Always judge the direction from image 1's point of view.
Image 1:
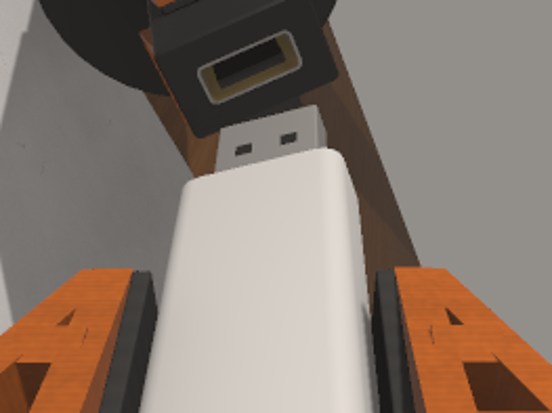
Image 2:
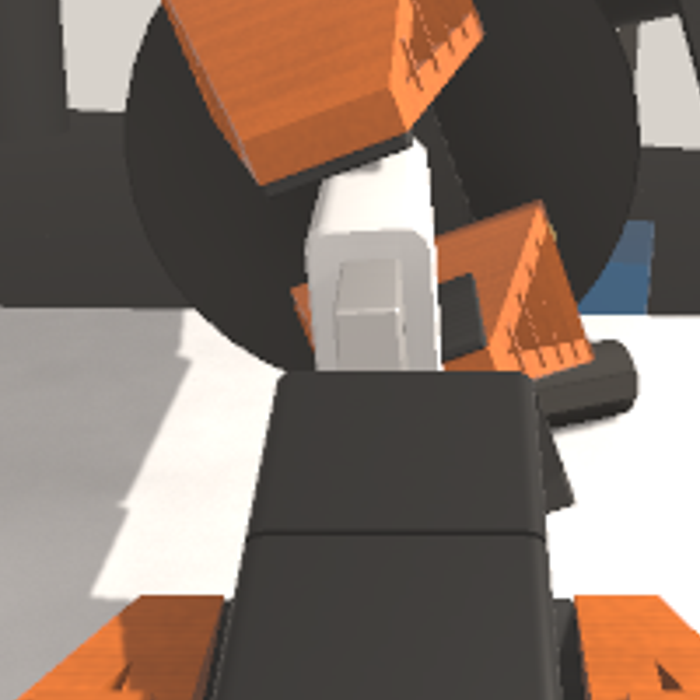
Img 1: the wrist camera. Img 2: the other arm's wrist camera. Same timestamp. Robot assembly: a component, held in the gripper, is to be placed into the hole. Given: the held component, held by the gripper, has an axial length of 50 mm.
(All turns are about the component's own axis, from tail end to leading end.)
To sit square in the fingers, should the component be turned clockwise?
Yes
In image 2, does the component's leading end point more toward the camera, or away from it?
Toward
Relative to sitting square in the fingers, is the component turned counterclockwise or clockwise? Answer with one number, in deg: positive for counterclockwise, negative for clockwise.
17
